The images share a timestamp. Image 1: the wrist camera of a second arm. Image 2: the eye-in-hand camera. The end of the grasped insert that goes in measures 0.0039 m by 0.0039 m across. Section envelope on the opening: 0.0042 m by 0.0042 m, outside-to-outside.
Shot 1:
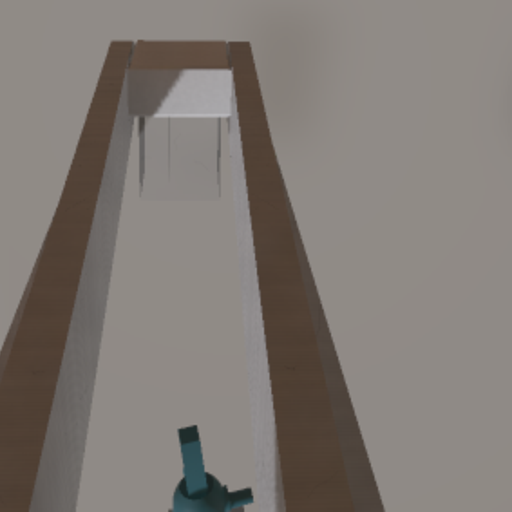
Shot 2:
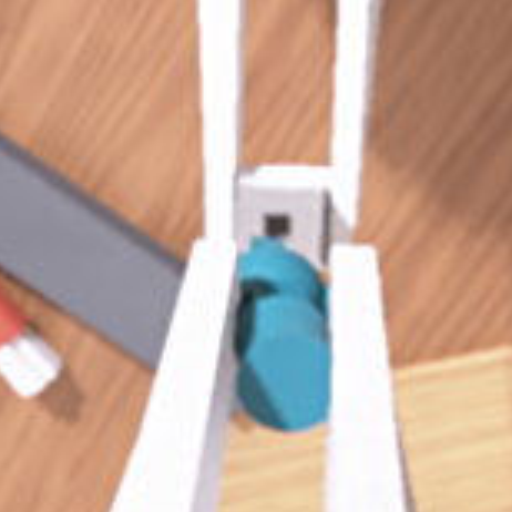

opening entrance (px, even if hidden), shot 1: (180, 183)
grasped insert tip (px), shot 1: (188, 434)
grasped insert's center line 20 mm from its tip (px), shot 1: (199, 503)
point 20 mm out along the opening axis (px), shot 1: (180, 281)
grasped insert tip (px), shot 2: (264, 253)
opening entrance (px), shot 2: (277, 227)
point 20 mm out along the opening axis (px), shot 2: (268, 241)
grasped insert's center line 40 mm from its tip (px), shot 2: (284, 354)
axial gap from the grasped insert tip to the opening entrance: 0.053 m
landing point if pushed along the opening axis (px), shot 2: (287, 215)
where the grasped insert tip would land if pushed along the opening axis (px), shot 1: (189, 188)

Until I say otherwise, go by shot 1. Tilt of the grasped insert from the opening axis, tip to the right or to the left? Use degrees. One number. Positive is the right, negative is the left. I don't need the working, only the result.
-7

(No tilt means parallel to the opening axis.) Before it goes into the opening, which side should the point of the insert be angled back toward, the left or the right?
It should be angled back toward the right.

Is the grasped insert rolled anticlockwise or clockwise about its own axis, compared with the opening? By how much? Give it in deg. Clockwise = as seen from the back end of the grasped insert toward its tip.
Hard to tell from this view: somewhere between 23° clockwise and 8° anticlockwise. I'd look again from closer, or from another side.

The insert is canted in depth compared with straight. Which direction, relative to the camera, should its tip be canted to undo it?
Away from the camera

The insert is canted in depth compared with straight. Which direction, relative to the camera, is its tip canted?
Toward the camera

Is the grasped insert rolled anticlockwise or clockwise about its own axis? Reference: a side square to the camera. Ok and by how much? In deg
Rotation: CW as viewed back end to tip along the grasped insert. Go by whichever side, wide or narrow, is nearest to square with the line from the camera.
Can't tell exactly from this view: probably between 30° clockwise and 12° anticlockwise. A closer look or another angle would help.

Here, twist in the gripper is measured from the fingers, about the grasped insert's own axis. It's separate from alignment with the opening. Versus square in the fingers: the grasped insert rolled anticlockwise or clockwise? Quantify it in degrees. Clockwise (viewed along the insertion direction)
Unclear from this view: probably between 35° clockwise and 4° clockwise. A closer look or another angle would help.

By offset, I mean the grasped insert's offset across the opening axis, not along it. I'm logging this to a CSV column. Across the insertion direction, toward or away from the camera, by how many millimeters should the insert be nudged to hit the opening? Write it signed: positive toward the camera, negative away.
-2

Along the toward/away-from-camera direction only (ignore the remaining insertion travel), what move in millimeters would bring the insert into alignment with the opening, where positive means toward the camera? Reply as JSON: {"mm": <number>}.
{"mm": -2}
